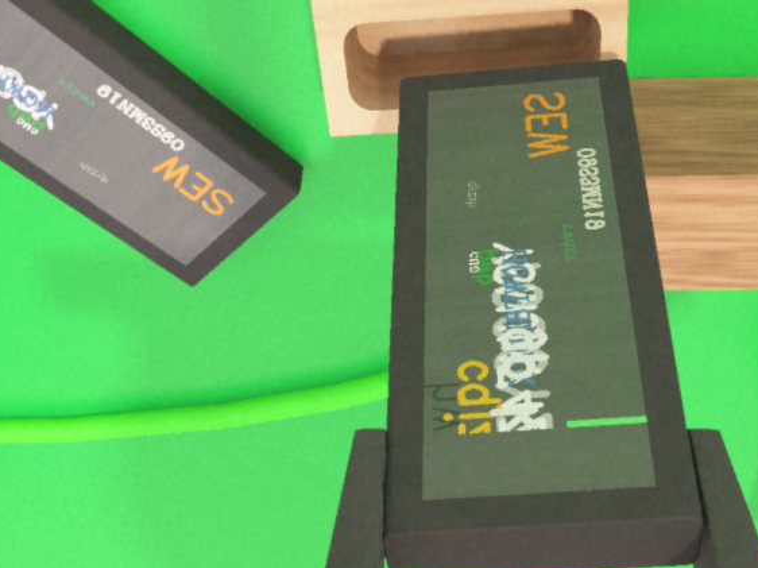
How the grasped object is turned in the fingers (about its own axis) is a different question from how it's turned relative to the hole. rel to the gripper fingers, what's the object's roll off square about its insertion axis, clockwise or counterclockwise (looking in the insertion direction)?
counterclockwise
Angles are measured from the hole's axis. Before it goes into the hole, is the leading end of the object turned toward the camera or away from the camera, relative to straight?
toward
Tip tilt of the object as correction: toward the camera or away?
As correction, the tip should be tilted 9° away from the camera.
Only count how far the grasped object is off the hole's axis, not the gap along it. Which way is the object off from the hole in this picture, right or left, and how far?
Right, 6.7 mm
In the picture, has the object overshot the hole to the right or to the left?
It has overshot to the right.
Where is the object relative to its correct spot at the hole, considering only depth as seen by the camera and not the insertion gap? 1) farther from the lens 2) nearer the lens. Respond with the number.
1
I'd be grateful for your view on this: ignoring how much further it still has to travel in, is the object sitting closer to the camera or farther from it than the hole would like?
farther
